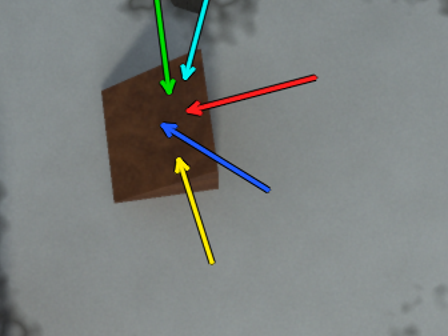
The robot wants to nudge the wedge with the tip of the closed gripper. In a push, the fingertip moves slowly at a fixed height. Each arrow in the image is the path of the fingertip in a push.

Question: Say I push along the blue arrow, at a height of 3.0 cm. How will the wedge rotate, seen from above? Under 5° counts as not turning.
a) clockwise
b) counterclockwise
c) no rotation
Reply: a
